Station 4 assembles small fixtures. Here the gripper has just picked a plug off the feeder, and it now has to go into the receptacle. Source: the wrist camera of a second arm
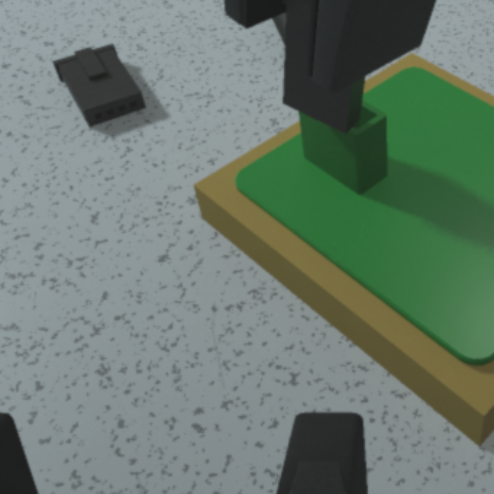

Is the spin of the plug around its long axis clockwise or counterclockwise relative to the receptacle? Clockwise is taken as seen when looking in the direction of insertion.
Counterclockwise
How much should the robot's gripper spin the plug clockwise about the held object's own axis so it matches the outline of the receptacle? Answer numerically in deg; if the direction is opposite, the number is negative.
16
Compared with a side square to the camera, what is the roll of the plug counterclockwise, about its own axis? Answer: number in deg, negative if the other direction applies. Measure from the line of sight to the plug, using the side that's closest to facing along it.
-29
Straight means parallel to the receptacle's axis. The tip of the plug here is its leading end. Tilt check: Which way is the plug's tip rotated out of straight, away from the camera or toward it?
The tip is rotated 4° away from the camera.
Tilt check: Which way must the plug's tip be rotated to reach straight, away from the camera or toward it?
The tip must be rotated 4° toward the camera.
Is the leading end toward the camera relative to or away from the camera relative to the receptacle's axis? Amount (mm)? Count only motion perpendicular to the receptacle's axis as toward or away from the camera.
Toward, 3 mm
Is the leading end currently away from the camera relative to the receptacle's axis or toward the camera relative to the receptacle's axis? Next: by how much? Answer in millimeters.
Toward, 3 mm
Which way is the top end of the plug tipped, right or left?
It's tipped right.
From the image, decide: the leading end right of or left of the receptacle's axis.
Left
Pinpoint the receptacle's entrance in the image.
(341, 105)
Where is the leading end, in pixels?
(321, 112)
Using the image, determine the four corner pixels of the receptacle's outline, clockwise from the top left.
(305, 96), (326, 84), (378, 115), (356, 129)
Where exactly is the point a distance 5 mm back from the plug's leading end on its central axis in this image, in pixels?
(322, 94)
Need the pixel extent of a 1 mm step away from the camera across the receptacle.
2.9
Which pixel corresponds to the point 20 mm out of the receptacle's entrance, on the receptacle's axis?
(335, 23)
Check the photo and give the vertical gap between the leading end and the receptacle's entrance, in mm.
1 mm
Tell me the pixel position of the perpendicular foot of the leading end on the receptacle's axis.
(340, 101)
